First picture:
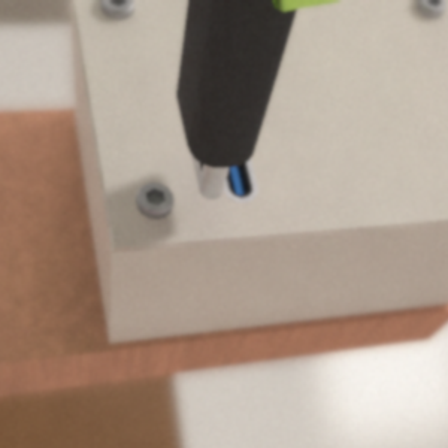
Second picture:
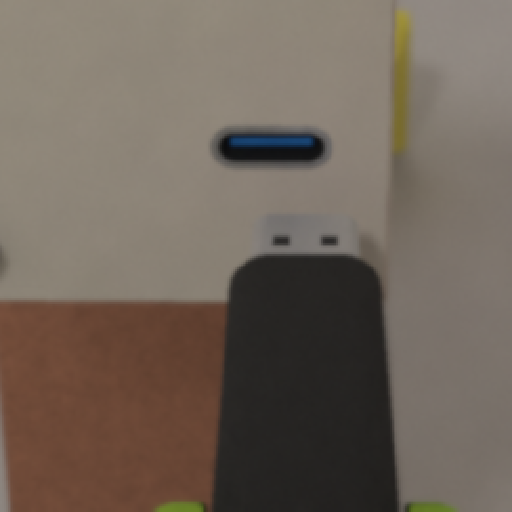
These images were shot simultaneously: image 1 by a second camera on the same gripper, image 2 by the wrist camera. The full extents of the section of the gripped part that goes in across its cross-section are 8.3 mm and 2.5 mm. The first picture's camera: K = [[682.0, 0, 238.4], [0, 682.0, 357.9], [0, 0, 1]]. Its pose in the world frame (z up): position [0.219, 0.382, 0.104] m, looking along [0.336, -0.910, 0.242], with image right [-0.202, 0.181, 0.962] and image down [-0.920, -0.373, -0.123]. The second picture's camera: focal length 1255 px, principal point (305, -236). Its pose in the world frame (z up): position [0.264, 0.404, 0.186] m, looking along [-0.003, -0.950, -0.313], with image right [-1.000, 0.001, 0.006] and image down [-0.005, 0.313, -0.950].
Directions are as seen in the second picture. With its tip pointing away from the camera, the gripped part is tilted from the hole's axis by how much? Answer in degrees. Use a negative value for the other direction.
0
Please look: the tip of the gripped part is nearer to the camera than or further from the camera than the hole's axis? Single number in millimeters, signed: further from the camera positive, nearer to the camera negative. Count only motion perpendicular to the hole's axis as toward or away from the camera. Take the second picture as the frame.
+5
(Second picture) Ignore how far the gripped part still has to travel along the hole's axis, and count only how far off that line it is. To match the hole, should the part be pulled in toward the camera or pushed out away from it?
Pulled in
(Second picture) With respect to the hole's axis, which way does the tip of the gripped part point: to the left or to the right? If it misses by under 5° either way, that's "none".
none
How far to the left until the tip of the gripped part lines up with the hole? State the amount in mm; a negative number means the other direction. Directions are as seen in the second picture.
+3
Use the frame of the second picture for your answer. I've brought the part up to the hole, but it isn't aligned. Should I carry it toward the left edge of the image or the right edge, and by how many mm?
The left edge, 3 mm
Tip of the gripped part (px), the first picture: (205, 168)
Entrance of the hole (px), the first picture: (235, 166)
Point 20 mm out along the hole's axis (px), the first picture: (275, 25)
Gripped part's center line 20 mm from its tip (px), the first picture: (237, 14)
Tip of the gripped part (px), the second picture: (305, 225)
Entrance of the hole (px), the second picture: (271, 147)
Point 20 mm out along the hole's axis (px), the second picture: (263, 331)
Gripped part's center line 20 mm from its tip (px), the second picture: (305, 434)
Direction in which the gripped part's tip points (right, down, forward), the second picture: [0.00, -0.32, 0.95]
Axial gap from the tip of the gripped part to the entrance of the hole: 4 mm
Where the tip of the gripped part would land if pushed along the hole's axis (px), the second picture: (305, 195)
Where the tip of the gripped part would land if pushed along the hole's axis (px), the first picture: (200, 189)
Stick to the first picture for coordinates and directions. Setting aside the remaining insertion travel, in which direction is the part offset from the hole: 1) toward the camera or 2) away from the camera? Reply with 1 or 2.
1
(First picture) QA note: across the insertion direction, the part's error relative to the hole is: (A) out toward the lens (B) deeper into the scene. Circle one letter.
A
